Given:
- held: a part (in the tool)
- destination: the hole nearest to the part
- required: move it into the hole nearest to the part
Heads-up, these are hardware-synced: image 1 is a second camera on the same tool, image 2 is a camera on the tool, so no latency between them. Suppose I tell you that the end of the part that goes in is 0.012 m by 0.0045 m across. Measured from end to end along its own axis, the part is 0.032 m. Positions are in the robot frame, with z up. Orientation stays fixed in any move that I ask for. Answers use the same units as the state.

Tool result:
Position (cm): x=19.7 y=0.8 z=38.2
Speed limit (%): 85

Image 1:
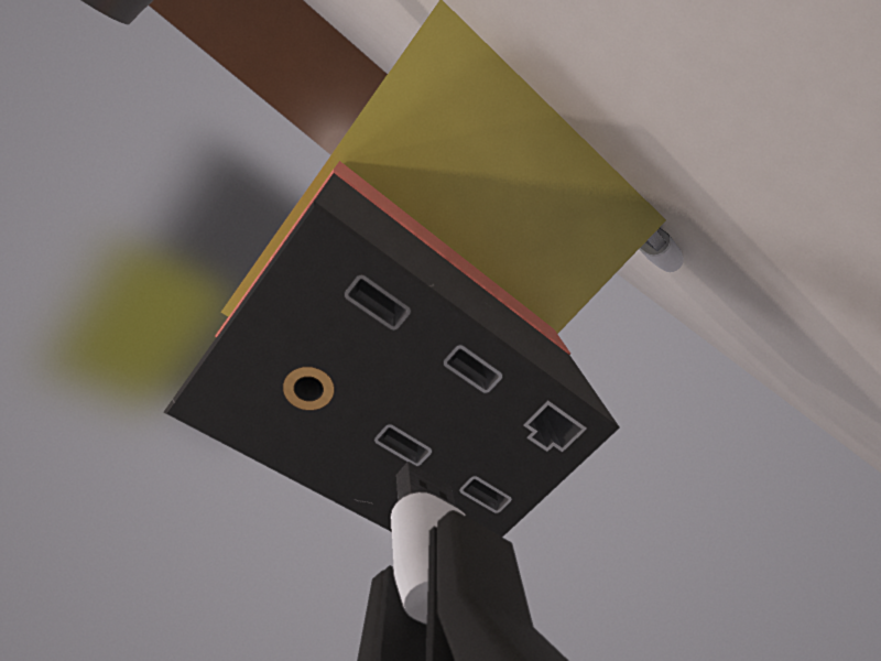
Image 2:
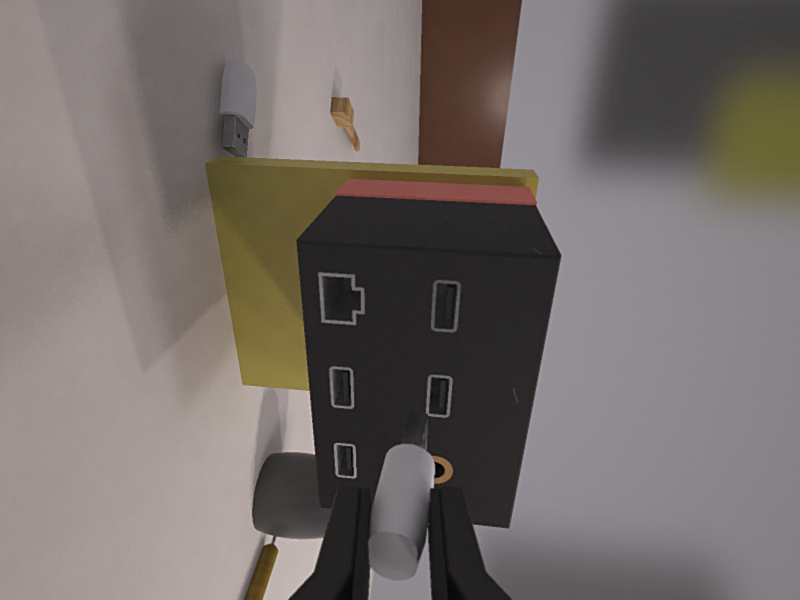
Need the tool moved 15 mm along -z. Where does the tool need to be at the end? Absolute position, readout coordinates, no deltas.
x=19.7 y=0.8 z=36.7

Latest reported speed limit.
85%
